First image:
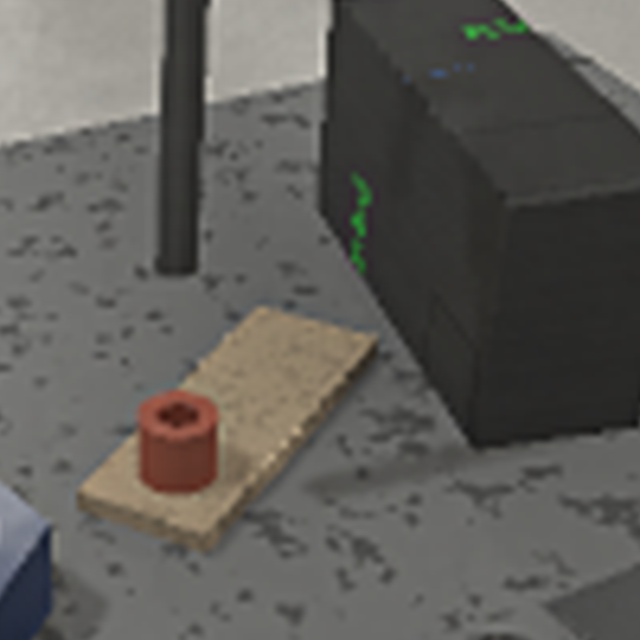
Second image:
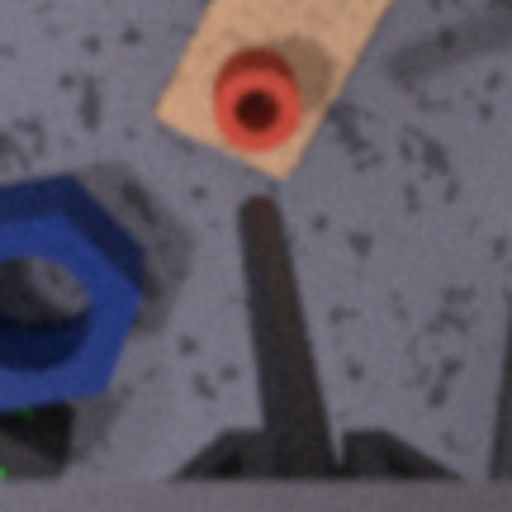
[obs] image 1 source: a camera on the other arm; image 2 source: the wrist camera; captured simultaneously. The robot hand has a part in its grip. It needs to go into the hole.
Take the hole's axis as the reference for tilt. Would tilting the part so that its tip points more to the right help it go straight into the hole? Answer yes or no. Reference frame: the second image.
yes
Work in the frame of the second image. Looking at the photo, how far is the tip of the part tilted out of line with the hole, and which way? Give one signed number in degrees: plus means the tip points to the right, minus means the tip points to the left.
-2°
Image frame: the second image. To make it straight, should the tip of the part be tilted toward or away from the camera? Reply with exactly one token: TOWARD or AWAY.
TOWARD
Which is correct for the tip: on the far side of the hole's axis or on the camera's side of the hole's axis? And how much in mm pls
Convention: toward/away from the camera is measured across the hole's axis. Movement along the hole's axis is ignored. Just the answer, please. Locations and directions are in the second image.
Far side, 5 mm
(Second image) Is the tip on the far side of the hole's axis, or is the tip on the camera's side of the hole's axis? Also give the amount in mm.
Far side, 5 mm
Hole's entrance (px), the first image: (178, 414)
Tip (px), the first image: (176, 269)
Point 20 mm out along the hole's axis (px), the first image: (179, 323)
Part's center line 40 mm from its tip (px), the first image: (185, 39)
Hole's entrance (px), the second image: (257, 111)
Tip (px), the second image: (259, 216)
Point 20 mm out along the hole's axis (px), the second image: (260, 153)
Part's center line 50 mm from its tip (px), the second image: (280, 334)
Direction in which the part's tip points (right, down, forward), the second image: [-0.02, -0.30, 0.95]
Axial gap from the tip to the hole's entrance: 34 mm
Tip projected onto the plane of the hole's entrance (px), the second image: (254, 138)
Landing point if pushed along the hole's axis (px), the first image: (174, 429)
